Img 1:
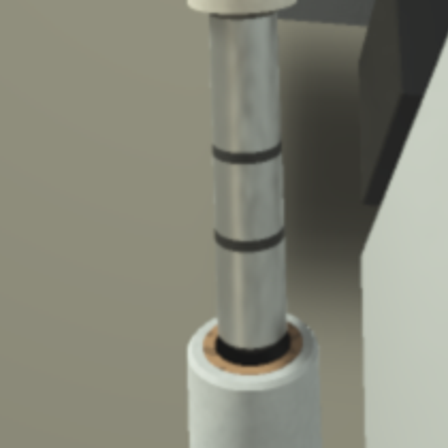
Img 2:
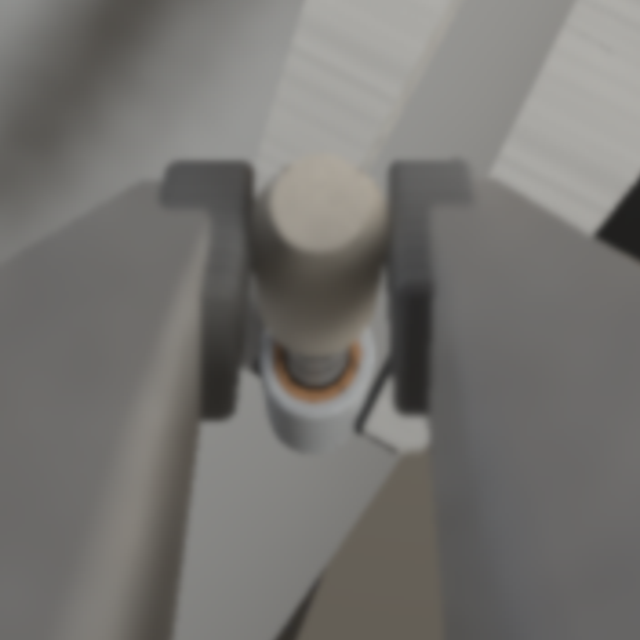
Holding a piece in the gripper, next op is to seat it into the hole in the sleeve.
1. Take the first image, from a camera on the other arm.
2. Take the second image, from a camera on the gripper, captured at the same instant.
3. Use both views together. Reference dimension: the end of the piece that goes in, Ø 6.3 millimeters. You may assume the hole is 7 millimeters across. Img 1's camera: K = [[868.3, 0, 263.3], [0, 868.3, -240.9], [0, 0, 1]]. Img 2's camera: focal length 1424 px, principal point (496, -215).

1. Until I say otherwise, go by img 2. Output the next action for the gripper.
It's lined up and straight, so push it straight in.
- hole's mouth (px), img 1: (252, 343)
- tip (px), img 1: (252, 337)
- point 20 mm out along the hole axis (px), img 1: (246, 116)
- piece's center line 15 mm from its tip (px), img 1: (247, 167)
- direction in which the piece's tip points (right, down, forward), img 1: [0.03, 1.00, -0.07]
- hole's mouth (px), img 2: (316, 354)
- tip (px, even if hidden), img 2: (316, 354)
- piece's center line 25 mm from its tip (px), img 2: (317, 305)
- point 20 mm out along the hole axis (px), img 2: (317, 317)
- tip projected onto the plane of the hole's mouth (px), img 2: (316, 354)
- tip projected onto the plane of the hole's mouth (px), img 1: (252, 343)
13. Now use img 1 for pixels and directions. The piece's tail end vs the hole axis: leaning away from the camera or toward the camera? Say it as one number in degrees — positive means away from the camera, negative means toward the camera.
0.0
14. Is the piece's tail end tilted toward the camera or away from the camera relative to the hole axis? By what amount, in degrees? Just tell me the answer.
0.0°
